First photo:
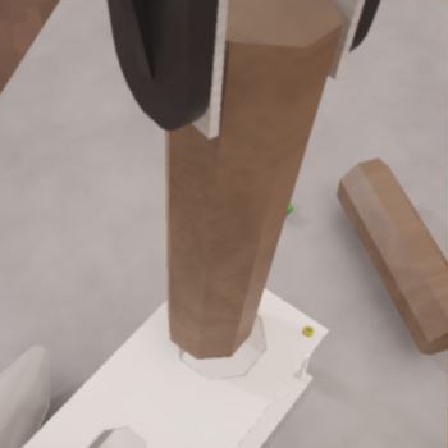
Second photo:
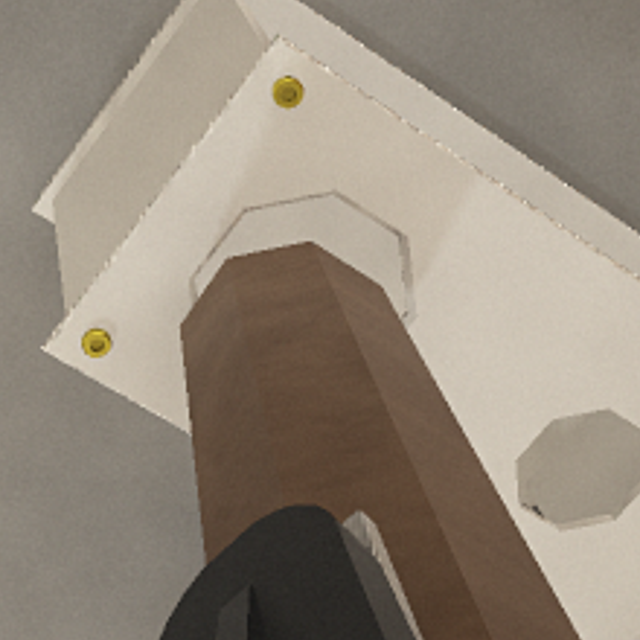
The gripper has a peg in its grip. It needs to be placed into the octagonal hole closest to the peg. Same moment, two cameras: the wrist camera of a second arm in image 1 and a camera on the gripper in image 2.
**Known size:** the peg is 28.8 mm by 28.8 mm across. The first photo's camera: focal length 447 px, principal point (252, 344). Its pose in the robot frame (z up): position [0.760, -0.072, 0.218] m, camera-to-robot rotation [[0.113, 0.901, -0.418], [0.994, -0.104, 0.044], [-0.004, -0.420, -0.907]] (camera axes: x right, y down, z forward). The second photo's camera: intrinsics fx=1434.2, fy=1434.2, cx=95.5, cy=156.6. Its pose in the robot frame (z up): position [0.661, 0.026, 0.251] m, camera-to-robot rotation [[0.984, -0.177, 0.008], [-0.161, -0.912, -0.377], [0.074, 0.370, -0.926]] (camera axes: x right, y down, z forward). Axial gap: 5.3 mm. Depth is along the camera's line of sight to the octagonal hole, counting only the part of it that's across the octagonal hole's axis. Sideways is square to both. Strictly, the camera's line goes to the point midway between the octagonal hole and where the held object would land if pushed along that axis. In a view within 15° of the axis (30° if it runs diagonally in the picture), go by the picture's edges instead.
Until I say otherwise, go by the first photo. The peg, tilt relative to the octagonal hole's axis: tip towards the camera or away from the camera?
Towards
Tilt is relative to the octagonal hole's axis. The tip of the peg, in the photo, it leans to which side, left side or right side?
left
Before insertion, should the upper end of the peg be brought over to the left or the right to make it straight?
left
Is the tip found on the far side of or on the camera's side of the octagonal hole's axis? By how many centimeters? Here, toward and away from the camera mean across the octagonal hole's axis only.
0.4 cm to the far side
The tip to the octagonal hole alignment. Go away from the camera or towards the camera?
Towards
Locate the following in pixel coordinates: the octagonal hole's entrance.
(221, 338)
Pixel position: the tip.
(209, 323)
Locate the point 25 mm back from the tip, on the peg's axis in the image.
(214, 280)
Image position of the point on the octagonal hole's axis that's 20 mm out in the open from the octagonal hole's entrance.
(217, 311)
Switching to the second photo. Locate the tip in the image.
(287, 345)
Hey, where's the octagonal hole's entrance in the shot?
(304, 298)
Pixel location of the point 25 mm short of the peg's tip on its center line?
(310, 415)
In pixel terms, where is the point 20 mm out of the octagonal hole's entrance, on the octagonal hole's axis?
(335, 369)
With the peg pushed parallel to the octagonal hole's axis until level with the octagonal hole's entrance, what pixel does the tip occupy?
(280, 327)
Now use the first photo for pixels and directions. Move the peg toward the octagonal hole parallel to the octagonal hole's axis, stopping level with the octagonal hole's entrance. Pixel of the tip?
(210, 330)
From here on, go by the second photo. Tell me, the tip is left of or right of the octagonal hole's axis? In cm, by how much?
0.5 cm left
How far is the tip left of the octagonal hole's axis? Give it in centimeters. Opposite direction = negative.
0.5
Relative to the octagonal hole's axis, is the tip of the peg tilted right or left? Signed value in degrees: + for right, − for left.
1
